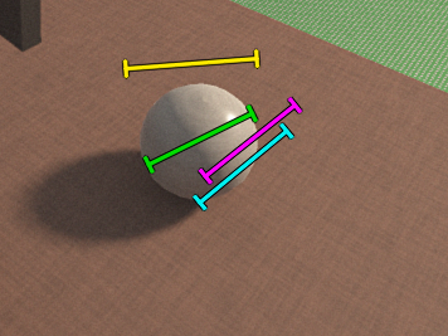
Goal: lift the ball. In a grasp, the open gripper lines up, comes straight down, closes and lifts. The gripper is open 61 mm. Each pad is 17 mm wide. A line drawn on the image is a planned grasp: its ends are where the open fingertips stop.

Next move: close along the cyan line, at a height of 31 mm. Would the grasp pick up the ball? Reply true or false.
false
